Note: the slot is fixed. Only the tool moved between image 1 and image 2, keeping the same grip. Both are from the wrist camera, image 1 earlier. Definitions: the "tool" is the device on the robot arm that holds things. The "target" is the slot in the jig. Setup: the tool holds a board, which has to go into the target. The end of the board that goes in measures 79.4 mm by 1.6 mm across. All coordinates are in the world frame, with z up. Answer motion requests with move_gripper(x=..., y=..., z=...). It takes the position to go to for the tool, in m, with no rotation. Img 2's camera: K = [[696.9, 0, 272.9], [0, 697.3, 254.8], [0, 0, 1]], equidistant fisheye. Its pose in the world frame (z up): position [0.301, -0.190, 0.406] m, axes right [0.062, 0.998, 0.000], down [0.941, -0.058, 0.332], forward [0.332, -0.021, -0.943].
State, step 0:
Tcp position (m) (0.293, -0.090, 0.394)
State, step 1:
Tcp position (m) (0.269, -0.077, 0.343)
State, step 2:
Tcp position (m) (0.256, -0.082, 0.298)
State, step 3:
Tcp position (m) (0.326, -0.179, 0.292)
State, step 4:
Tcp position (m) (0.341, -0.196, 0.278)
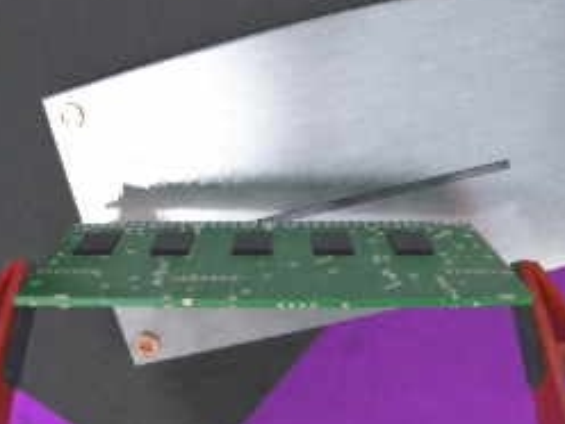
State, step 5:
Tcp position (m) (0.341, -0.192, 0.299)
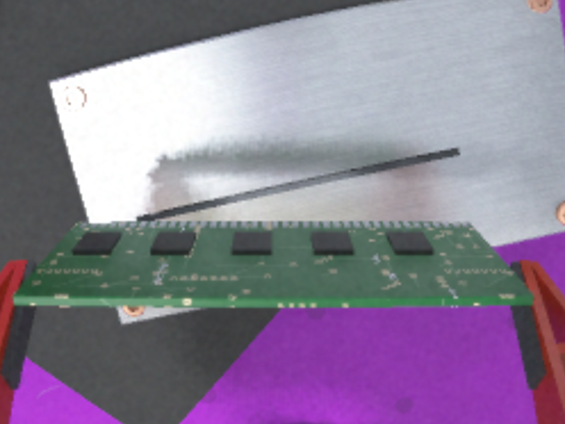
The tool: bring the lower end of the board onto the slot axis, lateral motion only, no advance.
move_gripper(x=0.340, y=-0.186, z=0.299)
